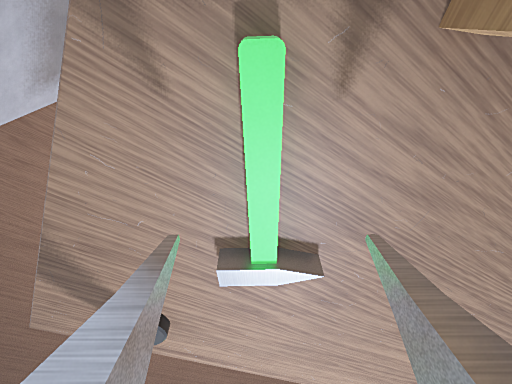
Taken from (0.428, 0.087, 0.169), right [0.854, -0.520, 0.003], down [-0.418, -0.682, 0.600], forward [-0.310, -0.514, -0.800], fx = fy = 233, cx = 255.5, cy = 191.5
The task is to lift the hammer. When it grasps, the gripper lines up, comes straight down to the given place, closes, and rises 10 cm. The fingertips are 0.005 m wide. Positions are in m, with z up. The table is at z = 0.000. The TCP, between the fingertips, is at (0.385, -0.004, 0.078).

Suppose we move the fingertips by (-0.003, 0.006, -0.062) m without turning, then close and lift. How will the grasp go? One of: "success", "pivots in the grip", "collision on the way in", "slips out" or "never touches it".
pivots in the grip
